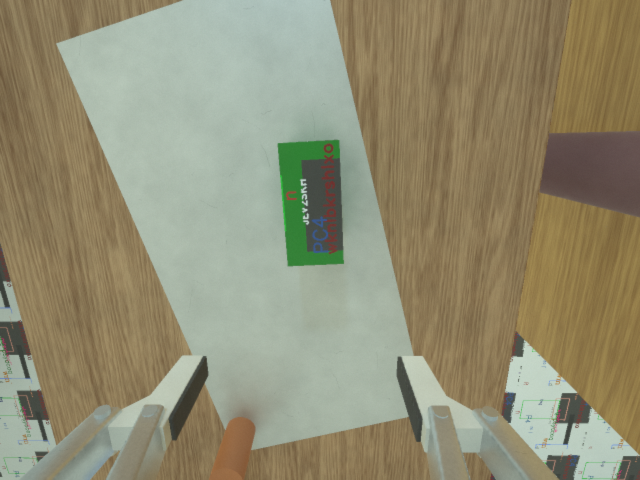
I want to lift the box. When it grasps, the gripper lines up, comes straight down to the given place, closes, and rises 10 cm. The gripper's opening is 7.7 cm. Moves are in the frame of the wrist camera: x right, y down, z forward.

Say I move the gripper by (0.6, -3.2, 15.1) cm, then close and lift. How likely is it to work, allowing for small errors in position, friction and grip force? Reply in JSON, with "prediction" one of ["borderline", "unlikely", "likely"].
{"prediction": "unlikely"}
